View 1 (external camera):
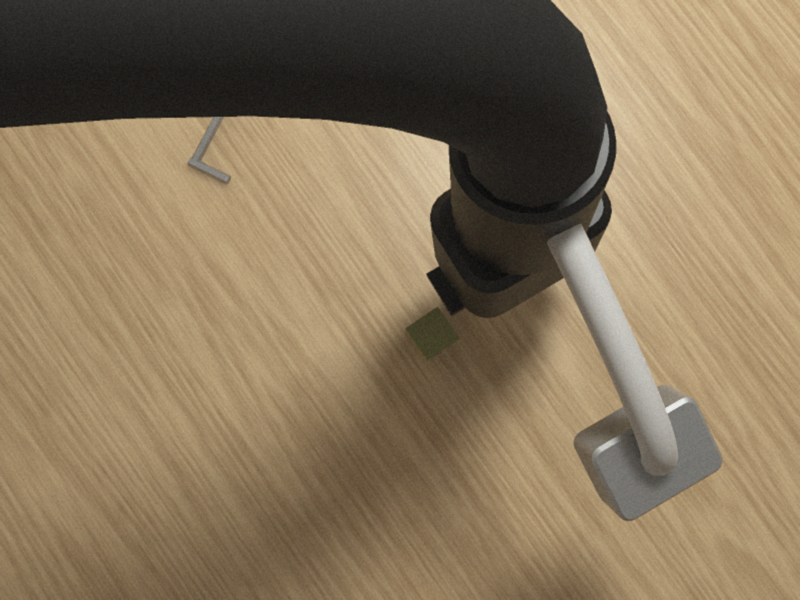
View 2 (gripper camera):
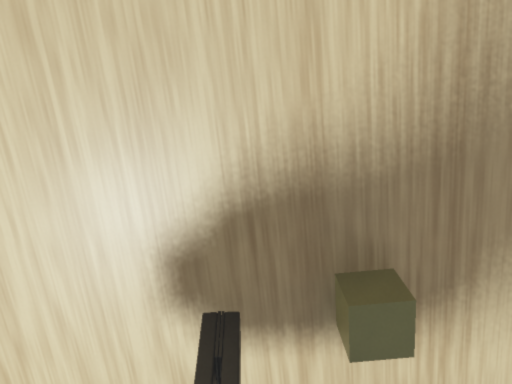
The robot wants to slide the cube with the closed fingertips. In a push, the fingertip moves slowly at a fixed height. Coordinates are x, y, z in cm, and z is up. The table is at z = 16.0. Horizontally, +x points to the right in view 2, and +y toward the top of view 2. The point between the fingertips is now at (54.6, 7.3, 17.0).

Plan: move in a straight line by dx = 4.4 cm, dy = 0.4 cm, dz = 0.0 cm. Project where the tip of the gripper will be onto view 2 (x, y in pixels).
(350, 314)

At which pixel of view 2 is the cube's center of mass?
(372, 313)

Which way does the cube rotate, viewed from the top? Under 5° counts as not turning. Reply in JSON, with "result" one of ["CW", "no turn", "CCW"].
{"result": "no turn"}
